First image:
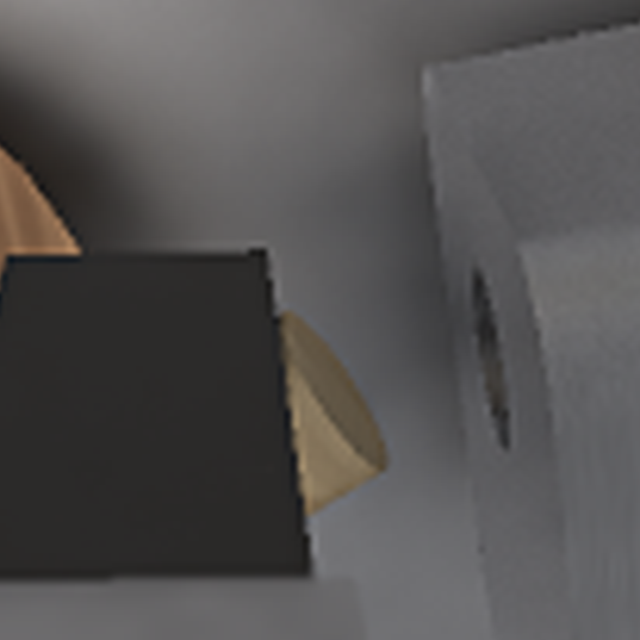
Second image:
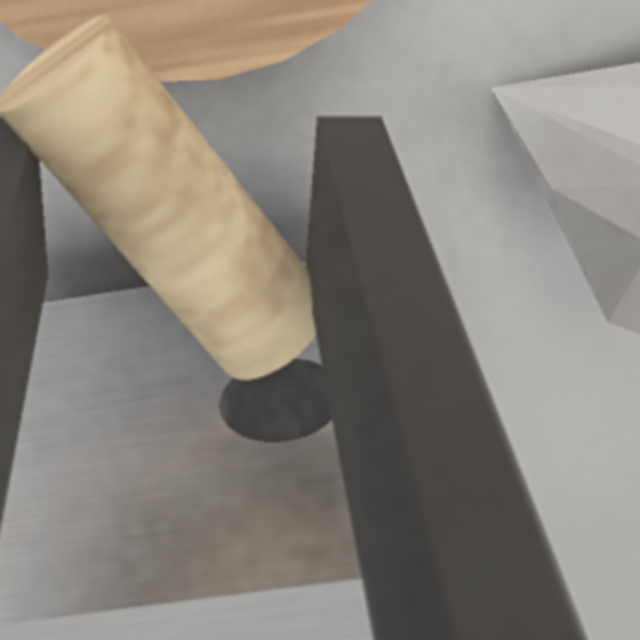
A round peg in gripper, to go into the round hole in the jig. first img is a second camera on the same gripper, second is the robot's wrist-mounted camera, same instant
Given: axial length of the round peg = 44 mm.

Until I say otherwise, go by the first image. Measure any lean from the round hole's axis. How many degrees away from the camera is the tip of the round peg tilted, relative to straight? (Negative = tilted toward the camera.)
-13.7°
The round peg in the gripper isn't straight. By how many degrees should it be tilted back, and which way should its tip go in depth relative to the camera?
13.7°, tip away from the camera
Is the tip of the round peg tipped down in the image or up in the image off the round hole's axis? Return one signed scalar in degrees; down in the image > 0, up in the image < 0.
-22.1
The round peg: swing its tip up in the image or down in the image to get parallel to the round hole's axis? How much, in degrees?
22.1 degrees down
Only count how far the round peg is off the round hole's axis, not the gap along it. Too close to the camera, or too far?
Too close.
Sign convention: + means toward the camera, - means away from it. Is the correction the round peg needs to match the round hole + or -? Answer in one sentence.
The correction is -.
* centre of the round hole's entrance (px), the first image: (489, 355)
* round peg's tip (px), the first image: (335, 390)
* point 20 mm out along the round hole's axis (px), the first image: (259, 397)
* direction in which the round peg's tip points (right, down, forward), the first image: [0.79, -0.51, -0.35]
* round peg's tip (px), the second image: (273, 329)
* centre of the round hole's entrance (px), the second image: (280, 398)
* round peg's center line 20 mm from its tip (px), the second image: (179, 216)
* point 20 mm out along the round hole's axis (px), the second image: (258, 275)
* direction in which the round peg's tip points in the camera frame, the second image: [0.59, 0.71, 0.37]
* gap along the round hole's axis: 13 mm
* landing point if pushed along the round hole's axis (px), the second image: (287, 410)
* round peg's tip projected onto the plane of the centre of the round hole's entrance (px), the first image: (494, 361)
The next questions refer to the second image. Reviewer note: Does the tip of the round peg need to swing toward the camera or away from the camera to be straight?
The tip needs to swing 2.5° away from the camera.
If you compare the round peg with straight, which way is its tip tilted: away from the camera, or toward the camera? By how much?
Toward the camera, 2.5 degrees
